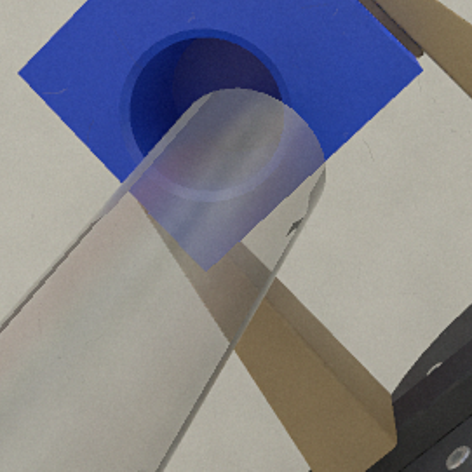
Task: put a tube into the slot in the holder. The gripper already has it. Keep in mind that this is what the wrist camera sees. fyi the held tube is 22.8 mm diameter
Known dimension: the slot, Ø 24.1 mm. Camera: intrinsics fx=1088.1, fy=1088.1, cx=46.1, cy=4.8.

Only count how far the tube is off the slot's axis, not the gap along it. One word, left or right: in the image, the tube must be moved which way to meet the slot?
left
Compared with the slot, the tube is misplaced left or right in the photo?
Right
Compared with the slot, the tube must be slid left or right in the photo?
Left
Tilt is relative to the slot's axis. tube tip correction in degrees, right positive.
-14
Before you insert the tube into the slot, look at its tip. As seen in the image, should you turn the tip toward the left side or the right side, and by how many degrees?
The left side, 14 degrees
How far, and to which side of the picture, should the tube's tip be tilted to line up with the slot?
14° to the left
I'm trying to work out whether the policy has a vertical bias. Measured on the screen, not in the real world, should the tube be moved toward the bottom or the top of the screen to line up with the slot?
Top
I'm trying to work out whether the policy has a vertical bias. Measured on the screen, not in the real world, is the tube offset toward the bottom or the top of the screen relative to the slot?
Bottom
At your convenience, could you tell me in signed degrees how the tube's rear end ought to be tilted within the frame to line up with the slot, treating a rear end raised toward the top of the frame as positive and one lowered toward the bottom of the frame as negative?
+20°
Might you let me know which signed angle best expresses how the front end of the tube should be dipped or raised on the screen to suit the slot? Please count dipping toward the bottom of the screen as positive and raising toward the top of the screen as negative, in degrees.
+20°
